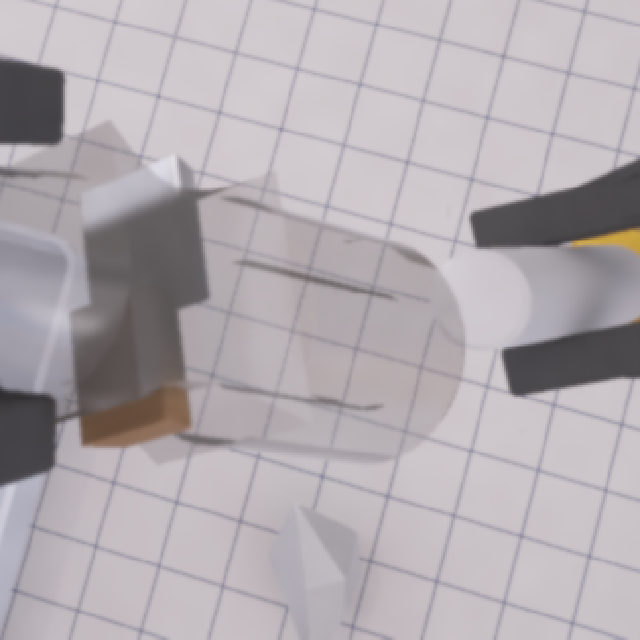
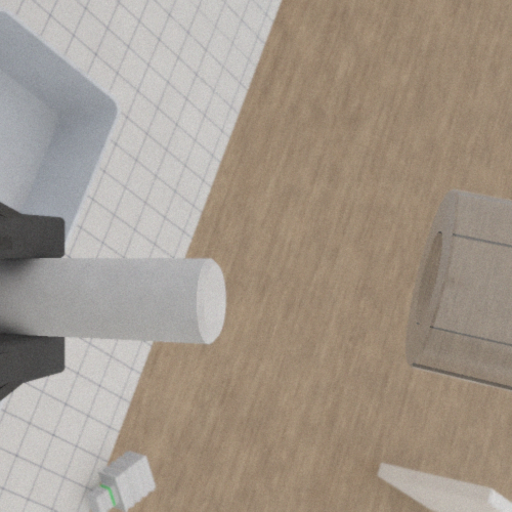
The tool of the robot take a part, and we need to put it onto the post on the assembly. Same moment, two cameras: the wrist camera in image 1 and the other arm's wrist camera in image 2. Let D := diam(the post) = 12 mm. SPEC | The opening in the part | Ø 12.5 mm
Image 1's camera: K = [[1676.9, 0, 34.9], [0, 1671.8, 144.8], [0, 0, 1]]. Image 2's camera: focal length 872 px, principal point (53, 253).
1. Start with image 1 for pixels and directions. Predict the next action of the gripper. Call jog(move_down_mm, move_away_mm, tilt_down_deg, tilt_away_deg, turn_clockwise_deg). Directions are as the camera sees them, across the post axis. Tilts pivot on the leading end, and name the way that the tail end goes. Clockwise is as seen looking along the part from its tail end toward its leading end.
jog(-3.7, -3.8, 12, -13, 0)
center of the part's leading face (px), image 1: (367, 350)
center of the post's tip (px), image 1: (477, 300)
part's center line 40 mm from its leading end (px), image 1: (100, 295)
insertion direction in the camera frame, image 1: [0.54, 0.04, 0.84]
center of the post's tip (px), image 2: (215, 301)
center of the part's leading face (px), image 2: (428, 278)
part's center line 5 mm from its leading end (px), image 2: (469, 286)
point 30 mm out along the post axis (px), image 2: (451, 307)
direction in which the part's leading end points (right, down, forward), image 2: [-0.94, -0.22, 0.26]
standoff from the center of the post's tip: 27.1 mm
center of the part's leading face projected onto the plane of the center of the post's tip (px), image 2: (223, 275)
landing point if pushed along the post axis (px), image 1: (452, 336)
